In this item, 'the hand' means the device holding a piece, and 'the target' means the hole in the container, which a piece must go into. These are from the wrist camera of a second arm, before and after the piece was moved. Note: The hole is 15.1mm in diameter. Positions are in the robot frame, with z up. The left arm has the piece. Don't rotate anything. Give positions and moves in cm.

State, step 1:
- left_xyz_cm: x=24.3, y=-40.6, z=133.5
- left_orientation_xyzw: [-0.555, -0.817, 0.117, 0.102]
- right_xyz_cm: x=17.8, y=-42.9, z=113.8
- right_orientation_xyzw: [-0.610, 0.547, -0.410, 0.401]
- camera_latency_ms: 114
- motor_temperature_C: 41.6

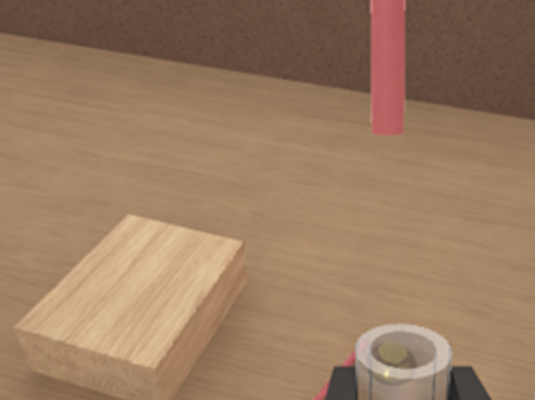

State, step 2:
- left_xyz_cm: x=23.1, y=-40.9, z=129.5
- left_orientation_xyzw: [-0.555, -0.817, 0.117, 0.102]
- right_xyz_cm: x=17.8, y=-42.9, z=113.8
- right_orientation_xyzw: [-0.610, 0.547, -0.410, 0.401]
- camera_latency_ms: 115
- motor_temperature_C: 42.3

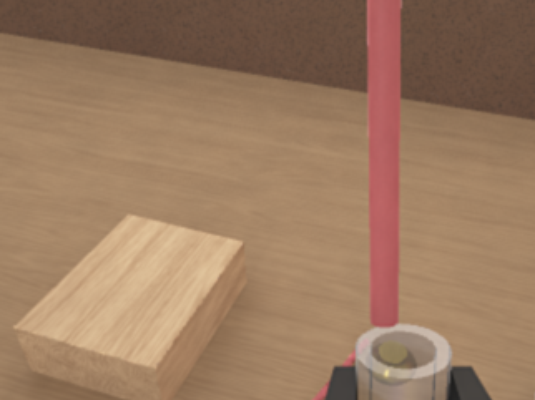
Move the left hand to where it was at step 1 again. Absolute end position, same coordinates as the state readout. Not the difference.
x=24.3, y=-40.6, z=133.5

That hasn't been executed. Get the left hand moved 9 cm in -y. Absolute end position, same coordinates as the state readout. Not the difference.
x=23.1, y=-49.9, z=129.5
